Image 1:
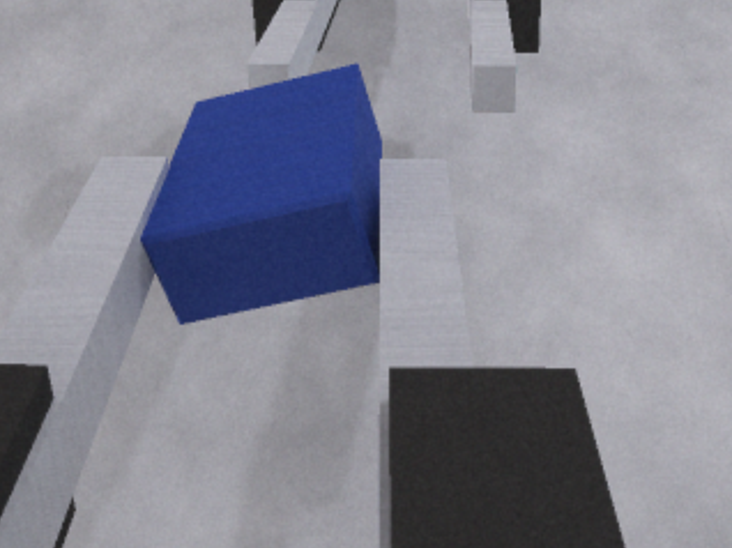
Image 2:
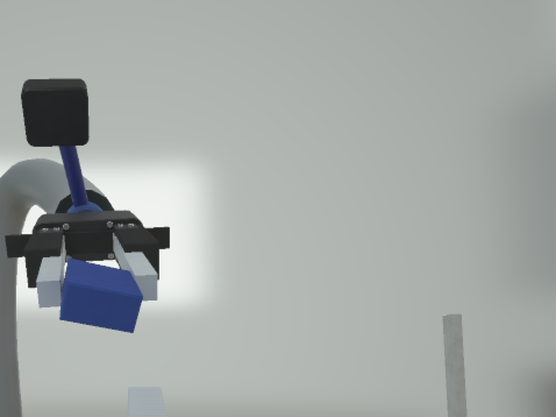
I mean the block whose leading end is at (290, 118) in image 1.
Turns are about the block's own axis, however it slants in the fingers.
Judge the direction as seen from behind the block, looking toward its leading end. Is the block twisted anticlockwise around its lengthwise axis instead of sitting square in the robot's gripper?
Yes
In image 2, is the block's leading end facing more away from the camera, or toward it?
Toward
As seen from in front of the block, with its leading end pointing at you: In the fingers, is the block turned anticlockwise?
No
